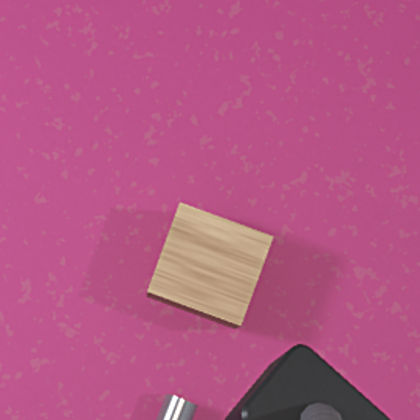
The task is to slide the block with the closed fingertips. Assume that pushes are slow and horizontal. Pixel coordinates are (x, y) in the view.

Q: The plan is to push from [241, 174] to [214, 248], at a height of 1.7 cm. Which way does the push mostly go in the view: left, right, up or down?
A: down

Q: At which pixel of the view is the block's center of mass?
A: [208, 267]

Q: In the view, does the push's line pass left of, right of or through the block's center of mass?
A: Through it

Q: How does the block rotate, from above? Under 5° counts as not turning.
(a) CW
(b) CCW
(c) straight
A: c
